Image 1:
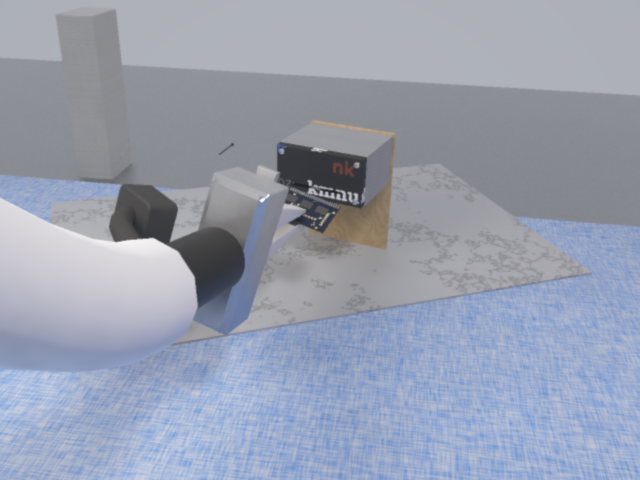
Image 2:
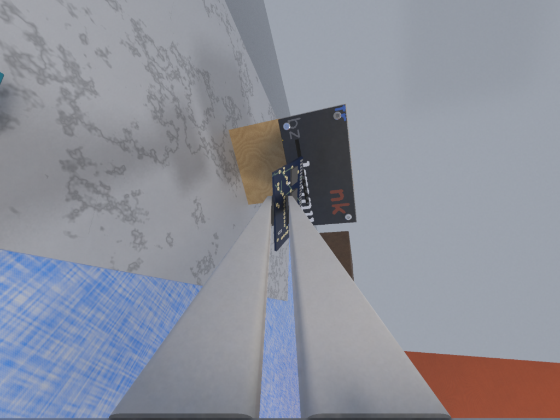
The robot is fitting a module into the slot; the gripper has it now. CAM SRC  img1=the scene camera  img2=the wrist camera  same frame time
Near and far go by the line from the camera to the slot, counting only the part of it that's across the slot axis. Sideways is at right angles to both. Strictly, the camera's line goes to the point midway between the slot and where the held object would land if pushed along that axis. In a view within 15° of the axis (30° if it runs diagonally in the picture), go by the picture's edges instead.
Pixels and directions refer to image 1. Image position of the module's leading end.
(315, 197)
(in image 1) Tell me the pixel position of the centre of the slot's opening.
(316, 188)
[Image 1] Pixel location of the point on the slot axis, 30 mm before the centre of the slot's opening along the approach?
(301, 200)
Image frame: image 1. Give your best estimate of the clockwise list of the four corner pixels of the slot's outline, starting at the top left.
(291, 181), (342, 192), (342, 194), (291, 184)
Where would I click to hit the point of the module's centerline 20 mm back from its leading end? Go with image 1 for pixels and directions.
(305, 210)
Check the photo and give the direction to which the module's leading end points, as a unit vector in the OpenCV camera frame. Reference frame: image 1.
[0.41, -0.60, 0.68]
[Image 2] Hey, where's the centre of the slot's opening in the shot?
(302, 173)
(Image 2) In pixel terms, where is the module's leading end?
(300, 192)
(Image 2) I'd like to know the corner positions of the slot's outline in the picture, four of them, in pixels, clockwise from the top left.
(294, 139), (298, 138), (309, 204), (306, 204)
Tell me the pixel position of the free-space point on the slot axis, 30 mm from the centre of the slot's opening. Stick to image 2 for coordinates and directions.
(295, 185)
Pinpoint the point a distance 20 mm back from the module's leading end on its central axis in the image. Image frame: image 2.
(287, 203)
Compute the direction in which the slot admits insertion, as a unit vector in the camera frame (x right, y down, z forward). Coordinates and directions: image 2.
[0.24, -0.39, 0.89]
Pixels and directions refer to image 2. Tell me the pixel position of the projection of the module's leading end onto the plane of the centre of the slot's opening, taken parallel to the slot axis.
(304, 183)
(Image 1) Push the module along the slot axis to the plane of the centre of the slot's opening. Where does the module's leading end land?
(324, 189)
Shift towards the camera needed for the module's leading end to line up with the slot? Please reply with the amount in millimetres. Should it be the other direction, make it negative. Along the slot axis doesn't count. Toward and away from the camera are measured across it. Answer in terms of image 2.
+5.9
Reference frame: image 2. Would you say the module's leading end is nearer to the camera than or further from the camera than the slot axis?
further
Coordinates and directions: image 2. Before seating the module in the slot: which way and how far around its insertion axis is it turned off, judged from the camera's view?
clockwise 12.3°
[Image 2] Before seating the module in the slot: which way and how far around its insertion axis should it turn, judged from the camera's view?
counterclockwise 12.3°
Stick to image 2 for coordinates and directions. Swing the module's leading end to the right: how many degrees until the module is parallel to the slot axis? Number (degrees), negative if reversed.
-10.9
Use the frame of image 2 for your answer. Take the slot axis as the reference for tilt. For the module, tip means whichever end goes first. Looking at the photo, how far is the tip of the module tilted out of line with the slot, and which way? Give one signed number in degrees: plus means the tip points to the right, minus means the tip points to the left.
10.9°
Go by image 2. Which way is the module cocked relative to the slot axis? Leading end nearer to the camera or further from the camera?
nearer
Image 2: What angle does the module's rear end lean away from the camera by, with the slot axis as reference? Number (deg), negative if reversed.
+8.9
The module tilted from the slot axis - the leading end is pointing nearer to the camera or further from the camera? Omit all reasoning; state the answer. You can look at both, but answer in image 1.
nearer
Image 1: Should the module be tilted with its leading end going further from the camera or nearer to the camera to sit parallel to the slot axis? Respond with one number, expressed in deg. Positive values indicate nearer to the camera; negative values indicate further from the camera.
-9.8
